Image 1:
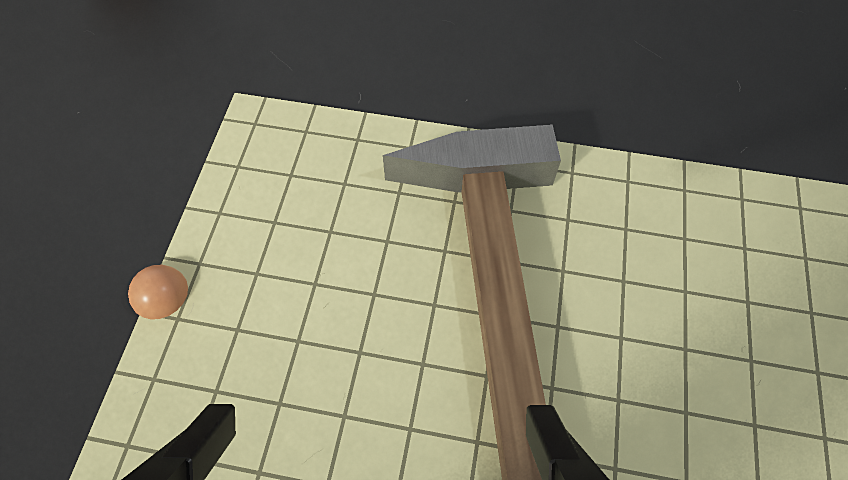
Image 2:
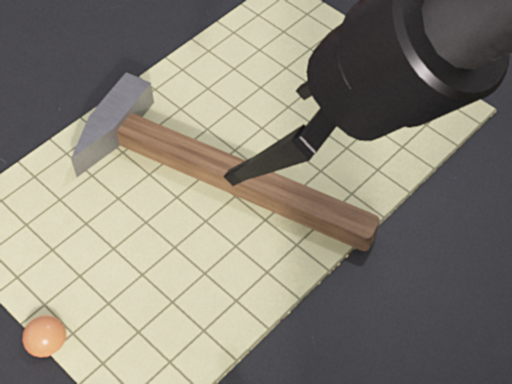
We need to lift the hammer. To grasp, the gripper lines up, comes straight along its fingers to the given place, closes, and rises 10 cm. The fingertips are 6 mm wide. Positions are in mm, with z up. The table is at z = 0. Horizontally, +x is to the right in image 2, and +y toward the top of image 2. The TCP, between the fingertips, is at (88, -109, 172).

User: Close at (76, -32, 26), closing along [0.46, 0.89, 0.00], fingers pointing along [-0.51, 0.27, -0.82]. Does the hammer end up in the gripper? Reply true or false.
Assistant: false
